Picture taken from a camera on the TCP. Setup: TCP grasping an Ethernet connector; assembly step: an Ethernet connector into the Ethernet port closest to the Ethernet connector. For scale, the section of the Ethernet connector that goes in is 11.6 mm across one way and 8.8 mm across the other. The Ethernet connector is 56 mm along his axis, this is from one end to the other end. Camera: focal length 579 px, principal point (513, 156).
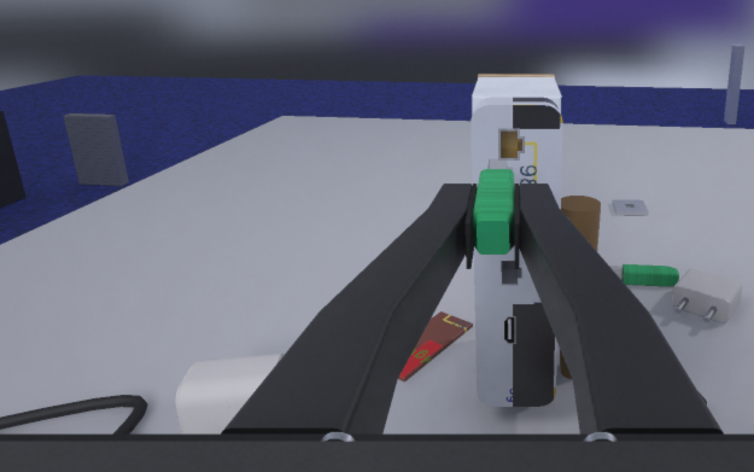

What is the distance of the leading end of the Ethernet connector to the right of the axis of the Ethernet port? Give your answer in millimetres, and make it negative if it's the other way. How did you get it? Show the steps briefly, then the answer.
Tip at (498, 173), Ethernet port at (509, 144)
Gap along the axis ≈ 40.2 mm
Pushed straight in, it lands at (500, 143)
Its miss has a component of 8.5 px left
Scale that way ≈ 2.29 px/mm
Offset = 8.5 / 2.29 = 3.7 mm
Final answer: -3.7
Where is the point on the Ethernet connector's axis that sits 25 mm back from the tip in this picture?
(496, 197)
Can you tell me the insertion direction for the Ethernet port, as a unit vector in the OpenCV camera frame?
[0.00, -0.30, 0.96]
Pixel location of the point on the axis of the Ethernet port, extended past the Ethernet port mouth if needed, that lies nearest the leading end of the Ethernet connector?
(508, 174)
